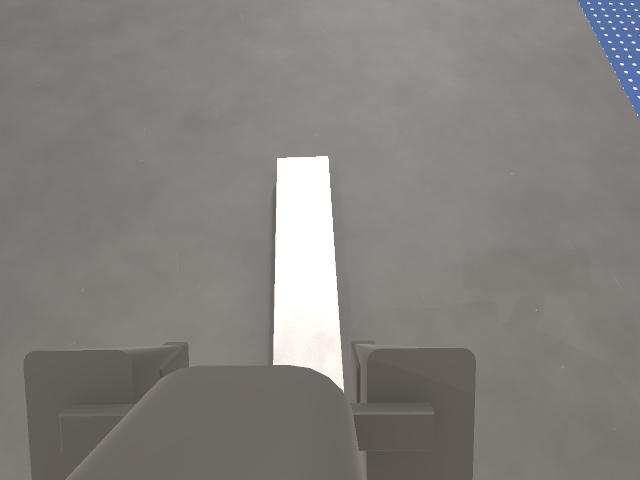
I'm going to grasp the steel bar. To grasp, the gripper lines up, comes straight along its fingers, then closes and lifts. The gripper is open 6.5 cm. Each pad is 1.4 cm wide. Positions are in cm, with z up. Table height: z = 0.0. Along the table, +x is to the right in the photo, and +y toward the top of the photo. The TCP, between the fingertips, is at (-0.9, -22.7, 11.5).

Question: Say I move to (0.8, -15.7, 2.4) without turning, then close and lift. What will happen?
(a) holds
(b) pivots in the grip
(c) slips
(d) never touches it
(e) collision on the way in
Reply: c

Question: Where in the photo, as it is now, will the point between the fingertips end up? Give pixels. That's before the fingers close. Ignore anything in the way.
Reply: (315, 288)

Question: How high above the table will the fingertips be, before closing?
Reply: 2.4 cm

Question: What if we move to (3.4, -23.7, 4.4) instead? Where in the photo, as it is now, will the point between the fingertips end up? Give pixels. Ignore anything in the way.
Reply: (362, 411)

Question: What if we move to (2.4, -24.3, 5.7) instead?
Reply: (346, 421)

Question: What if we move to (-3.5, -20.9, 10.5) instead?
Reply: (217, 326)

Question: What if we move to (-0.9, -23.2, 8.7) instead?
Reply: (276, 388)
